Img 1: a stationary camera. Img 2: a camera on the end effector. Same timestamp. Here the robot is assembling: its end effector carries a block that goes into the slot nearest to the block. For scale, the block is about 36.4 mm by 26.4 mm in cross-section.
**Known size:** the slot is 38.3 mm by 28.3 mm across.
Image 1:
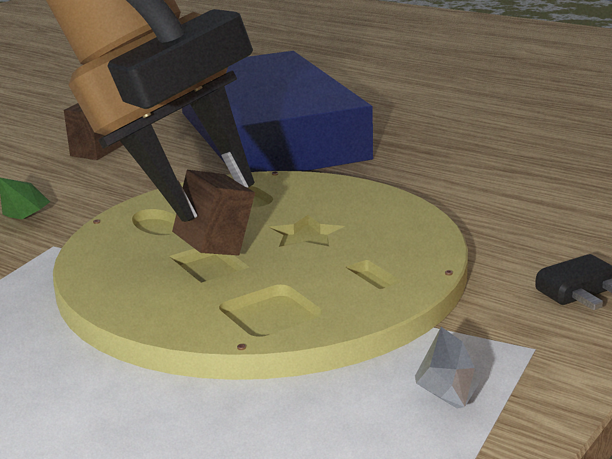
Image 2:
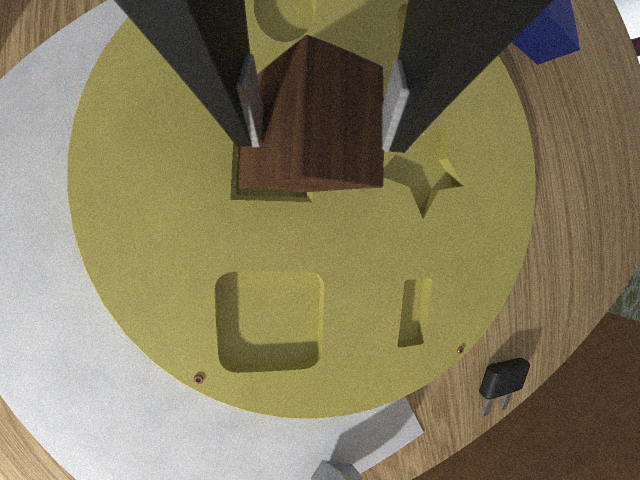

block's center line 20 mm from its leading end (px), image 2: (306, 127)
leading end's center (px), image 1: (205, 243)
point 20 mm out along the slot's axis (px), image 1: (206, 231)
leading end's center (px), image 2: (275, 139)
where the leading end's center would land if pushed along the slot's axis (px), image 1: (206, 261)
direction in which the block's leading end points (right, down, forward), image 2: [-0.58, -0.10, 0.81]
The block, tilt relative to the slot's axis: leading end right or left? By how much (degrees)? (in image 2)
left, 20°
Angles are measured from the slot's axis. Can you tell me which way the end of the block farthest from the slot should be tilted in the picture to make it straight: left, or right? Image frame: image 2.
Left
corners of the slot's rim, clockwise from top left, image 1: (172, 256), (214, 244), (245, 266), (202, 280)
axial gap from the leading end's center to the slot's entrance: 1.20 cm
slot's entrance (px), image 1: (208, 261)
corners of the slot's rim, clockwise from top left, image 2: (241, 99), (311, 105), (307, 197), (235, 194)
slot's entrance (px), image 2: (274, 147)
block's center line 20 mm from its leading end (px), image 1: (213, 211)
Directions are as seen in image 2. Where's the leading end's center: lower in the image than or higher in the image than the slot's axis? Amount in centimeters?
higher, 0.05 cm
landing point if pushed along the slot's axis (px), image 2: (272, 146)
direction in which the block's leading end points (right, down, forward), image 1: [-0.25, 0.94, 0.22]
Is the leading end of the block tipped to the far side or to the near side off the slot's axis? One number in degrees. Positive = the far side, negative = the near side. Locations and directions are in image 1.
-9
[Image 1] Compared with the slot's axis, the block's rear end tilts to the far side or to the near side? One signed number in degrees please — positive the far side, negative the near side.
9
